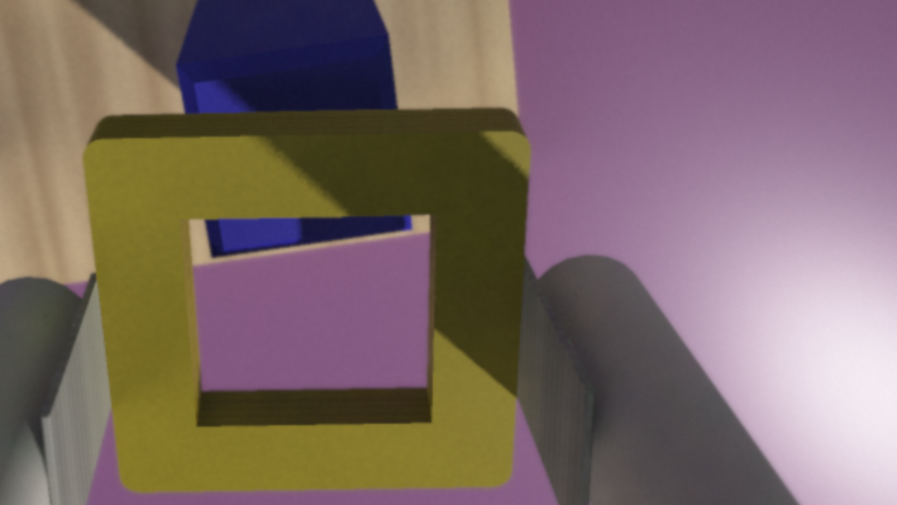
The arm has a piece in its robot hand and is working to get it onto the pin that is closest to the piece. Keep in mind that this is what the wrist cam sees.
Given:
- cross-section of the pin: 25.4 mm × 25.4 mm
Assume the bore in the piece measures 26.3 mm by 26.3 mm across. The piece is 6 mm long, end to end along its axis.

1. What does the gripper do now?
Tilt the piece's tail end 2.7° right and 5.0° towards the camera, pivoting on its leading end. Roll it 6.5° counterclockwise, as seen from its tail end. Move the piece 0.0005 m left and 0.0123 m towards the camera. Then guide it straight on.
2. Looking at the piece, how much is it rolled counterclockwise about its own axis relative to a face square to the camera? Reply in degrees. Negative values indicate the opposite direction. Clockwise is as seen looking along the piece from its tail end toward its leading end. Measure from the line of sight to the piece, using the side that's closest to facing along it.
2.0
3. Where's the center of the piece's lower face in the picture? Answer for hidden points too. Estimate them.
[311, 292]
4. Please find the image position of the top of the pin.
[297, 155]
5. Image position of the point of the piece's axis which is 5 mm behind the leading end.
[311, 318]
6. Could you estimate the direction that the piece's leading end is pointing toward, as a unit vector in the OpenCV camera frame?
[0.00, -0.37, 0.93]
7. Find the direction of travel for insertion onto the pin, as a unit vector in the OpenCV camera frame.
[-0.04, -0.28, 0.96]
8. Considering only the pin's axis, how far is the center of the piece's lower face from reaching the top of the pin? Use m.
0.0113 m
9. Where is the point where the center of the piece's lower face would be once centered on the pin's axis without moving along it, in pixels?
[300, 192]
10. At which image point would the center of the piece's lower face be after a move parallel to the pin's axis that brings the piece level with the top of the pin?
[308, 248]
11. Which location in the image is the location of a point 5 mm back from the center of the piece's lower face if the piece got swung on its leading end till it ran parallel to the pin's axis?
[313, 314]
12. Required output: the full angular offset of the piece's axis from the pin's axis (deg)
5.7°
